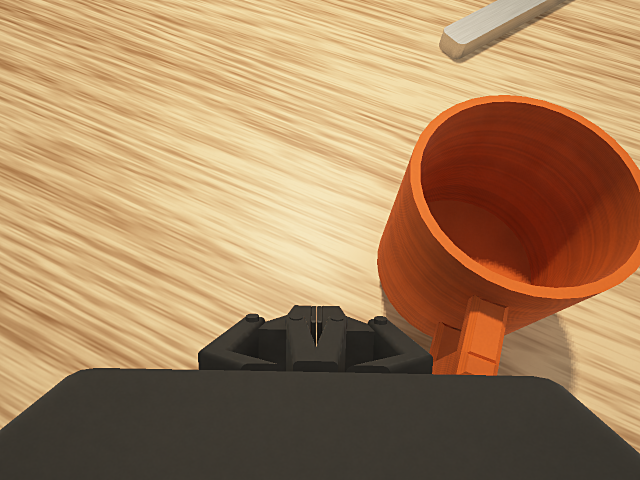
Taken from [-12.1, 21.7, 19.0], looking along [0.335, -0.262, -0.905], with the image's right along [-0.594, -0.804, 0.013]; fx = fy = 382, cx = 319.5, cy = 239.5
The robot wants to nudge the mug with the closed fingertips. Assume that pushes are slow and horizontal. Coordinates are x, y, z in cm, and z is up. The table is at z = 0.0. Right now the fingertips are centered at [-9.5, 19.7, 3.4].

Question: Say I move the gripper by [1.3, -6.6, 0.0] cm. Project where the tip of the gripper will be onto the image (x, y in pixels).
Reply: [414, 221]

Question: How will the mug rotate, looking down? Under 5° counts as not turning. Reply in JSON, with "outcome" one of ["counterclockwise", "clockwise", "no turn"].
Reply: {"outcome": "clockwise"}

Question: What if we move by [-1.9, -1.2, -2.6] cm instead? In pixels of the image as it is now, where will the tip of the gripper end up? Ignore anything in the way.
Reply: [361, 361]

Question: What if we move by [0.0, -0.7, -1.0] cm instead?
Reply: [329, 325]
